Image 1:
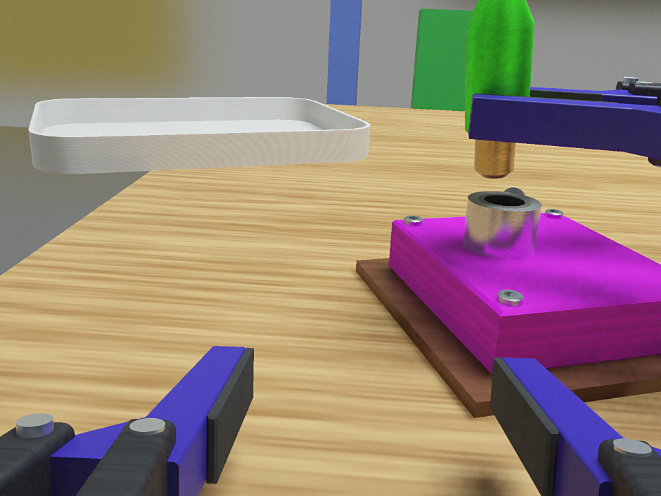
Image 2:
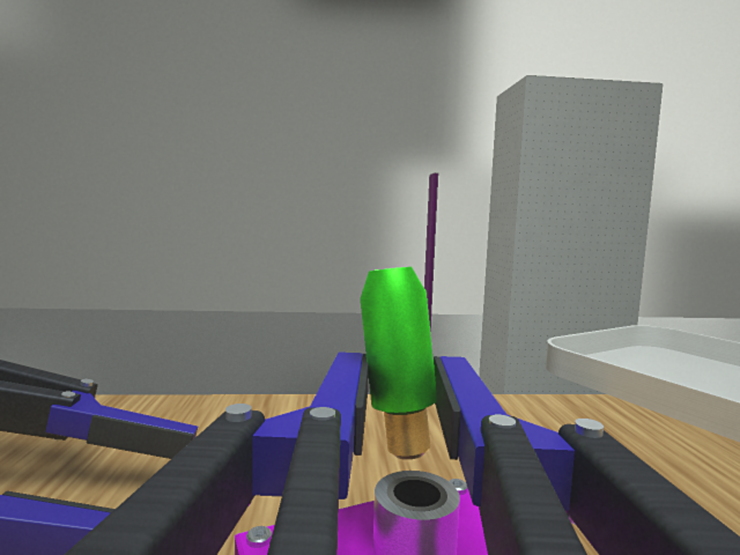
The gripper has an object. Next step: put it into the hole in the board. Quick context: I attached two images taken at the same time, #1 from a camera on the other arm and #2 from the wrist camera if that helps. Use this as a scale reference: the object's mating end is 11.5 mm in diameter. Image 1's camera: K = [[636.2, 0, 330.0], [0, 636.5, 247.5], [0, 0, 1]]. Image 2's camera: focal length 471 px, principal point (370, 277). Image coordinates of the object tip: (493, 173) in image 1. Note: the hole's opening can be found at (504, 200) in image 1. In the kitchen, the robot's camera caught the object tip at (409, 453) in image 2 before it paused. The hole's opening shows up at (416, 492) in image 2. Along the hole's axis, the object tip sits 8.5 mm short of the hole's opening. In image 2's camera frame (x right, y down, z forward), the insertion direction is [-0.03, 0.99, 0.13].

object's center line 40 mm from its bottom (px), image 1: (499, 34)
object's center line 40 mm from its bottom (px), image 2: (393, 304)
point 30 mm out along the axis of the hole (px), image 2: (422, 381)
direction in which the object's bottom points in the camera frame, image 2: [0.11, 0.99, 0.03]
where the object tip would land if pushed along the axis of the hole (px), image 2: (408, 483)
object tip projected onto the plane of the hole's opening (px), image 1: (490, 201)

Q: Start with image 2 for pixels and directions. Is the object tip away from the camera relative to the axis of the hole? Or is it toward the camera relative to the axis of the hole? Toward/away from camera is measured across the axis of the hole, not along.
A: away

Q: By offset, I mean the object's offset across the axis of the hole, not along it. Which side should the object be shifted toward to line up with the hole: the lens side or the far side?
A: the lens side

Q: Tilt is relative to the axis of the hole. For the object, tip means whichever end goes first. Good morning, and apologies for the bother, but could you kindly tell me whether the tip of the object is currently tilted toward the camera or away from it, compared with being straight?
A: Toward

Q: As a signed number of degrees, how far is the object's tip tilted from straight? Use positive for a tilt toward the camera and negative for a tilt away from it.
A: +5°

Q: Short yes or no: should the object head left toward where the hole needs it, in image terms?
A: No

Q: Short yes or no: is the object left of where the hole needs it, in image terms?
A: Yes

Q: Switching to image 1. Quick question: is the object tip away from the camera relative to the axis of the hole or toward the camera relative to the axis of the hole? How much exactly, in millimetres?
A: toward, 2.4 mm

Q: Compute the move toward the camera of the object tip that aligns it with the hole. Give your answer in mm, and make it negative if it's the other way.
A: -2.4
